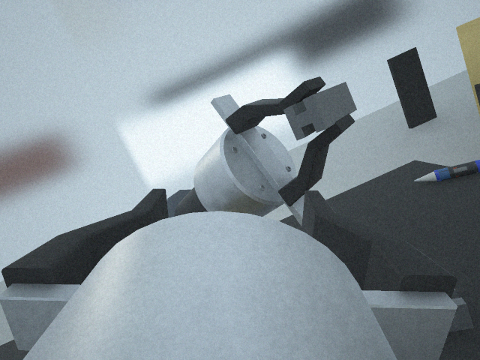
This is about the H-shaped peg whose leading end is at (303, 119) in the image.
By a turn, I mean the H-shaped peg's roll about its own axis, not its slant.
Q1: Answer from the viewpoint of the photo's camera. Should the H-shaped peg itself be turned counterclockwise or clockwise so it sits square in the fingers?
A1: counterclockwise
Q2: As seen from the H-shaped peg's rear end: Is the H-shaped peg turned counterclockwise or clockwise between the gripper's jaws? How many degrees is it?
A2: 15 degrees counterclockwise
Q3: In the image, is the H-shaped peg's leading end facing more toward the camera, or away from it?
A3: toward
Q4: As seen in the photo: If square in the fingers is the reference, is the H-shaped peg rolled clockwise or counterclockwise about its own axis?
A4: clockwise
